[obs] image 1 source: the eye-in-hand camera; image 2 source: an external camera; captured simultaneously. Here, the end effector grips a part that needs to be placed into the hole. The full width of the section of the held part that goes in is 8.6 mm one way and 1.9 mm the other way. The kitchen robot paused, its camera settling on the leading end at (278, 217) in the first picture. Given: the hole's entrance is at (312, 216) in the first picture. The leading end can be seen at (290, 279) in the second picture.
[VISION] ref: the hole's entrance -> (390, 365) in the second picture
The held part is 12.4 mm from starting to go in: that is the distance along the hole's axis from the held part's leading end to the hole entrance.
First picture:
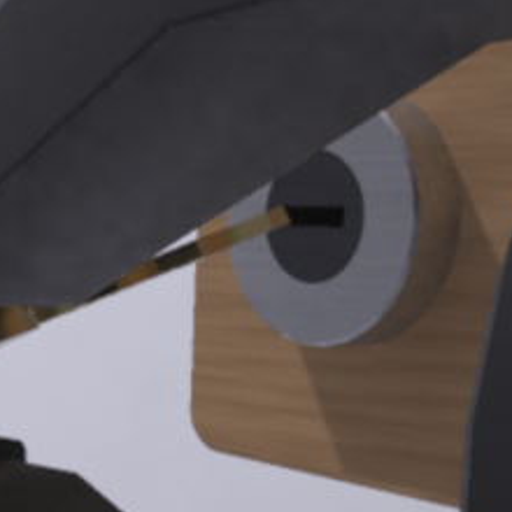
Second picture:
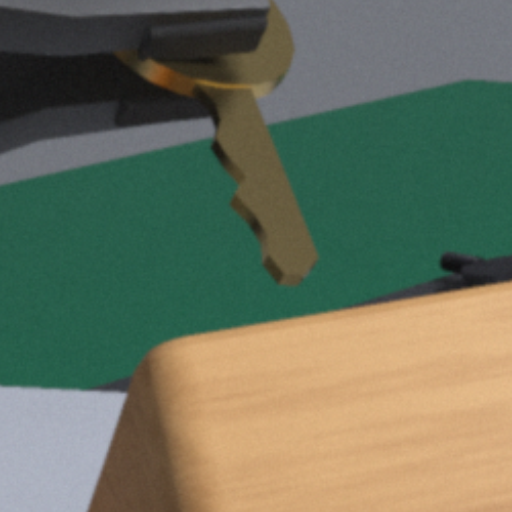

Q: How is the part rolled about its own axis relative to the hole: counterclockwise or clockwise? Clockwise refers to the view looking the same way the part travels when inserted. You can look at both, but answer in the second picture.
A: counterclockwise

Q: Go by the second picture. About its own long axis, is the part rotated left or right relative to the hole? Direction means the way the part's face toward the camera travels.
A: right

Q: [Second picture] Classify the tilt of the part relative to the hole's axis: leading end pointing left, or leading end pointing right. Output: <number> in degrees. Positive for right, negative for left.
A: 6

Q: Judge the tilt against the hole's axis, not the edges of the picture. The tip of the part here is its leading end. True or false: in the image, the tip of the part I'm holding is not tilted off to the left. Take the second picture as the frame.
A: True

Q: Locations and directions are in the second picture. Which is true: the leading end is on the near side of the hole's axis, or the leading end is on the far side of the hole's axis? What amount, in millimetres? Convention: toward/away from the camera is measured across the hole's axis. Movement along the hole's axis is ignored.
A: near side, 2 mm

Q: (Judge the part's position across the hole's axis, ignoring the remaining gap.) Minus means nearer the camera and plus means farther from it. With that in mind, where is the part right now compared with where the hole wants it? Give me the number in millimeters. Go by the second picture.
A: -2 mm

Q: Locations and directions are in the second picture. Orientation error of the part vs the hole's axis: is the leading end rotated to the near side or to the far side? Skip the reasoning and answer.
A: near side

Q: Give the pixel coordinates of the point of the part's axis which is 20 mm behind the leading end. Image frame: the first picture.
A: (116, 282)

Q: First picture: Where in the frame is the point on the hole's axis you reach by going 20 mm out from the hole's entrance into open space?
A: (158, 214)

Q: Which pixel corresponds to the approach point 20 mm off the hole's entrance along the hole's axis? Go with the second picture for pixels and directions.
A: (347, 209)

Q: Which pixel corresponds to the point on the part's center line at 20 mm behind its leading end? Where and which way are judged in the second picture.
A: (244, 159)

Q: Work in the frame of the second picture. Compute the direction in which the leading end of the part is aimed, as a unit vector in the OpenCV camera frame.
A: [0.31, 0.69, -0.65]

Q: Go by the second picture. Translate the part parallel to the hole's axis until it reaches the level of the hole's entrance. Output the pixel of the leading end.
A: (316, 379)

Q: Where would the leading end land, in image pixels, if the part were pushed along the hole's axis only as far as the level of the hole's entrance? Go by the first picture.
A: (376, 218)

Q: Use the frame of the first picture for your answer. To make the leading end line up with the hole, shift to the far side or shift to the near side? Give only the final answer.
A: far side
